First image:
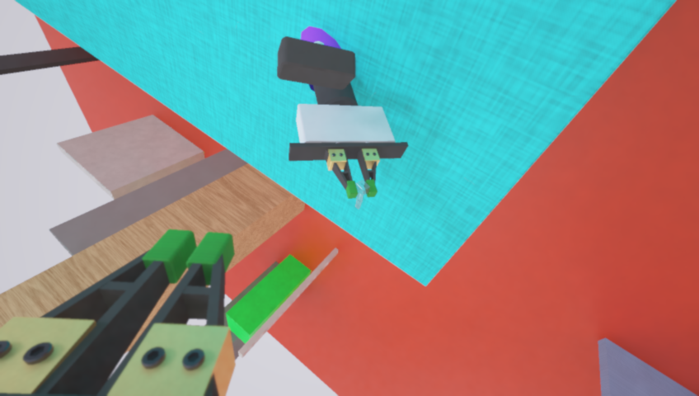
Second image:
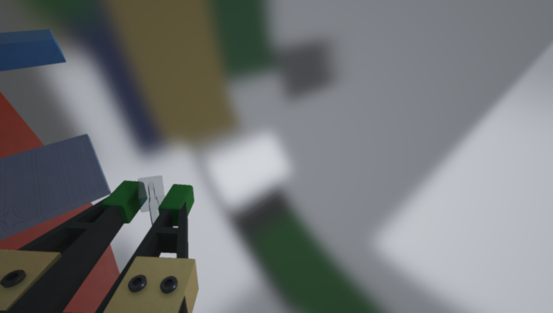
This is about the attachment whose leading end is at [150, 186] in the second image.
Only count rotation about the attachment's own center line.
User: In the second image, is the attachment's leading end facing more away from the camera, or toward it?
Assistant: toward
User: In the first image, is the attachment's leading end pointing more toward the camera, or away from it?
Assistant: toward
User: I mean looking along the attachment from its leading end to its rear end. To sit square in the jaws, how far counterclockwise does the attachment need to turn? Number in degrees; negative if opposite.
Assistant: -25.1
